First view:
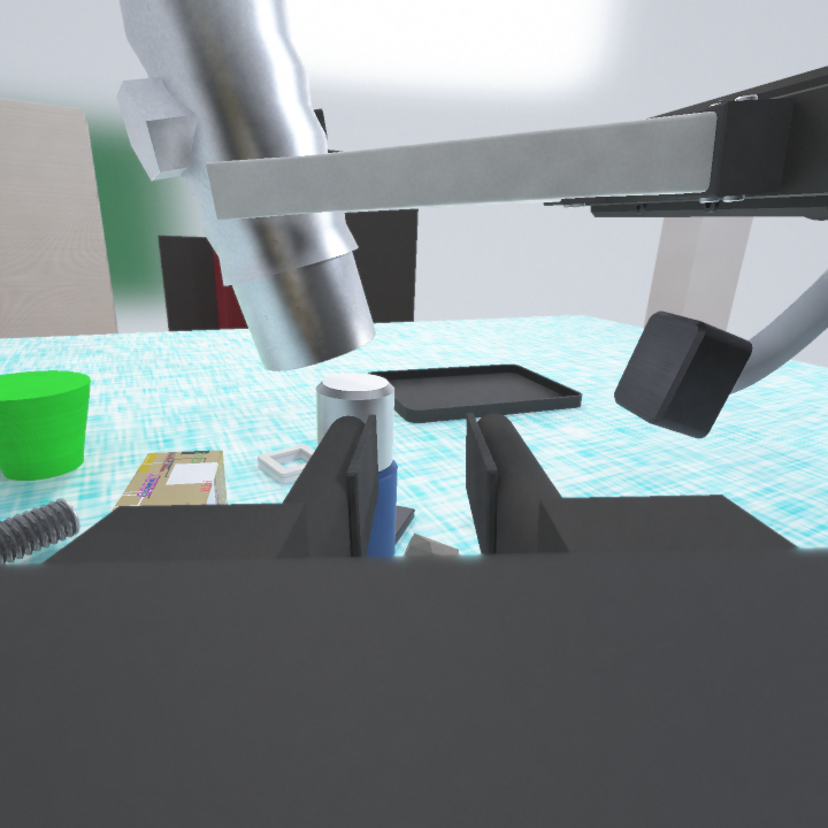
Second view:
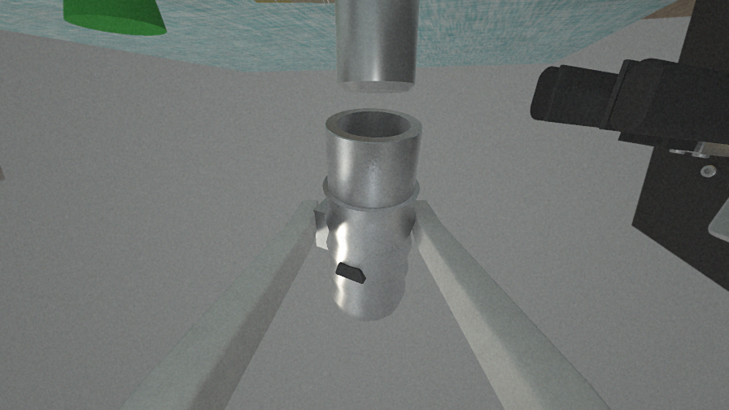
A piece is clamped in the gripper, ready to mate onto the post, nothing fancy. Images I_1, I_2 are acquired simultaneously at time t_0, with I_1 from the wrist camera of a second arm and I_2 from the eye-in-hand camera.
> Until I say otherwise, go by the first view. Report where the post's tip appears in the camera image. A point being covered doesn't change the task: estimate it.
(355, 381)

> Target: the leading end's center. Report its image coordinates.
(320, 349)

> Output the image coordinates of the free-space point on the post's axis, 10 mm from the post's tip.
(355, 348)

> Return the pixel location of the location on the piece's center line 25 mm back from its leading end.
(291, 262)

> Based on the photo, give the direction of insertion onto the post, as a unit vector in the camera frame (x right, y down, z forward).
[-0.05, 0.94, 0.34]

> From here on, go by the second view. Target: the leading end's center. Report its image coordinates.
(373, 123)

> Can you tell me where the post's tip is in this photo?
(375, 91)

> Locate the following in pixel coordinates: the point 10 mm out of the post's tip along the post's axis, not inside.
(374, 125)

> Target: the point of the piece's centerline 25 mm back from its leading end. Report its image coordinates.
(371, 185)

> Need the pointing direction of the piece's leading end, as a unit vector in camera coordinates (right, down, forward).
[0.02, -0.82, -0.57]

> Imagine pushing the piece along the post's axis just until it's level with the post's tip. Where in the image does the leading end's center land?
(374, 93)

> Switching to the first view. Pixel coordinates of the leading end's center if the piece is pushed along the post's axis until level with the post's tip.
(321, 382)

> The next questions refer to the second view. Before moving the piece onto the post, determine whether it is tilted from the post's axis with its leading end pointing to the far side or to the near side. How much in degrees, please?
17.3 deg to the near side

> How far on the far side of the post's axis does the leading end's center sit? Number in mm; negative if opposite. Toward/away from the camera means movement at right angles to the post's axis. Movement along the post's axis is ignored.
+10

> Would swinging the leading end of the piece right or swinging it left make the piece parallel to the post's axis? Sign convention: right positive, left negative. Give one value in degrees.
-1.4

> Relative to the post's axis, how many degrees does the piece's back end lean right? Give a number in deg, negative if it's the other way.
-1.4

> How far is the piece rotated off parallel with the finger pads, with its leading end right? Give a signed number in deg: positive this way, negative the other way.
+1.3
